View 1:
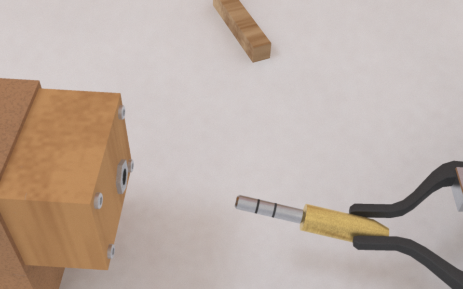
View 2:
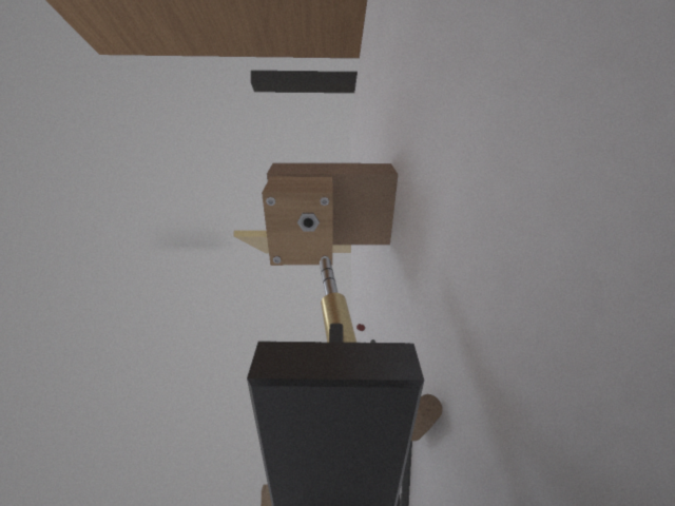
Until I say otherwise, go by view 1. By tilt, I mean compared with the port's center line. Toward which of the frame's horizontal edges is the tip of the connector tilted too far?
Toward the top edge

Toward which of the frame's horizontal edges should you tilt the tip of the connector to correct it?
Toward the bottom edge

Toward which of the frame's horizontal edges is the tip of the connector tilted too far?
Toward the top edge

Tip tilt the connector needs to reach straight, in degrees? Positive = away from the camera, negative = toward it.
+3°

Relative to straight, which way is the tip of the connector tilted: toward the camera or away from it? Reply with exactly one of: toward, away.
toward

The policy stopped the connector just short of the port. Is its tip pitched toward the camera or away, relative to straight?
Its tip is pitched toward the camera.

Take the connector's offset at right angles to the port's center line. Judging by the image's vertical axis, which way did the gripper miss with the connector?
Down

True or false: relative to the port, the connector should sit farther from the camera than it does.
False

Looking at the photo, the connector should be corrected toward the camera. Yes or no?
Yes
